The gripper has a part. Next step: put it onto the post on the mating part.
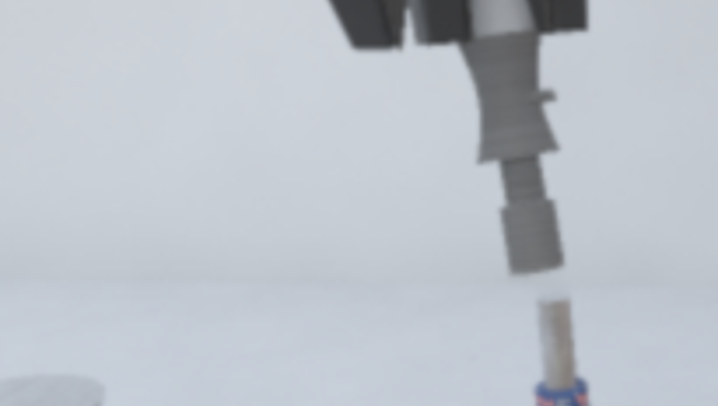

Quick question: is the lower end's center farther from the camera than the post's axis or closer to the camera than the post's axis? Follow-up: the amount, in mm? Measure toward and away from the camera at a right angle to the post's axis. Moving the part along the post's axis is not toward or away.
Unclear from this view: somewhere between 11.0 mm closer and 1.0 mm farther. A closer look or another angle would help.

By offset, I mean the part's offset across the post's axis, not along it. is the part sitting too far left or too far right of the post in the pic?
too far left

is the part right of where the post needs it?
no

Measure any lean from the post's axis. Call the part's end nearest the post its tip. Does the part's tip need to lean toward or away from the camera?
It needs to lean away from the camera.

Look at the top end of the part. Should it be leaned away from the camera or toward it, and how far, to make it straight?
Toward the camera, 8.5 degrees

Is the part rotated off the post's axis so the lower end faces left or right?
Right

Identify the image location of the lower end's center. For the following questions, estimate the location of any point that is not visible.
(537, 269)

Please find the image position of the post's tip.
(552, 297)

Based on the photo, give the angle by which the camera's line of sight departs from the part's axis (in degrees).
84.3

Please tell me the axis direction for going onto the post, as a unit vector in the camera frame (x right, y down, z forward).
[0.09, 0.99, 0.14]

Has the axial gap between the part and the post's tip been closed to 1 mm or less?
No

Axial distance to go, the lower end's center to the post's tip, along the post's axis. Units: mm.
6.8 mm

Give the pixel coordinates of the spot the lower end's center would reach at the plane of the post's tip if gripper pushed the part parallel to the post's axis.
(540, 299)
